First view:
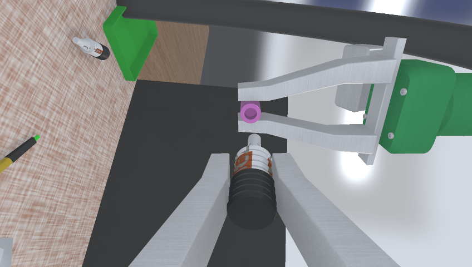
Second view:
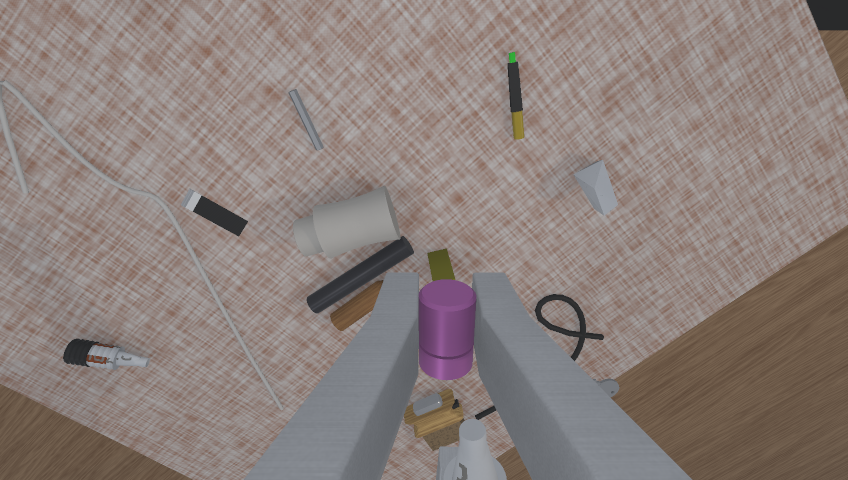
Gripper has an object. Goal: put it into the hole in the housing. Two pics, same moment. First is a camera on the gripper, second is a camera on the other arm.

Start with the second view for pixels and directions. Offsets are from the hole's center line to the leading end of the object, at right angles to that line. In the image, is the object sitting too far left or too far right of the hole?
Right

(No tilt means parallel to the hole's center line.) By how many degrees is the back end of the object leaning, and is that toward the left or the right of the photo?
4.5°, toward the right.

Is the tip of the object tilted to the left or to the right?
The tip is tilted to the left.

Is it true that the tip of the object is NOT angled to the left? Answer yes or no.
no

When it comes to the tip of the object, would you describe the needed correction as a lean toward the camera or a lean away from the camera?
Away

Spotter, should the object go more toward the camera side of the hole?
No

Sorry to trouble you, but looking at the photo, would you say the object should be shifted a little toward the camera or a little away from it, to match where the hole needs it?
away
